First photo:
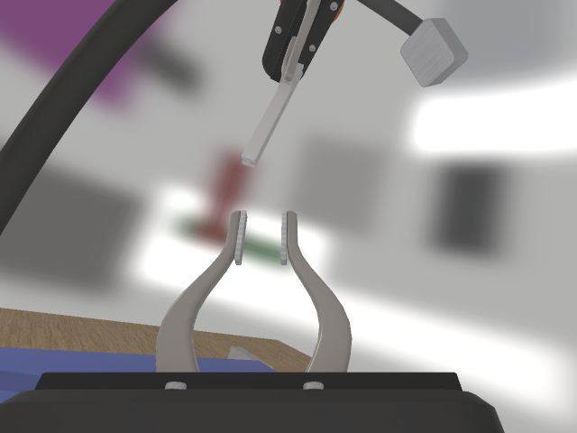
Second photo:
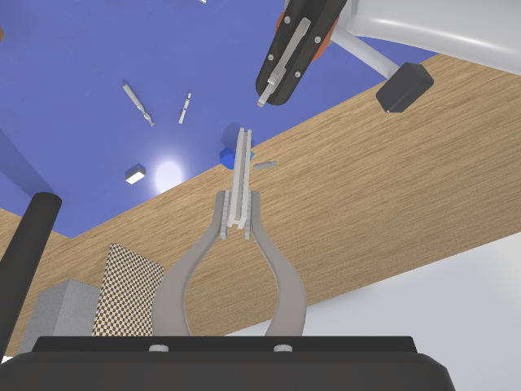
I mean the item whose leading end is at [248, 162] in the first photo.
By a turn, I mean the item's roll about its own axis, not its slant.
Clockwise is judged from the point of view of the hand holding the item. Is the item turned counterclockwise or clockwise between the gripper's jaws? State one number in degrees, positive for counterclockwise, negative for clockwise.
-17

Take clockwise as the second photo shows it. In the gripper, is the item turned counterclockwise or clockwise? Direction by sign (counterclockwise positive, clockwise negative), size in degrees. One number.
-17
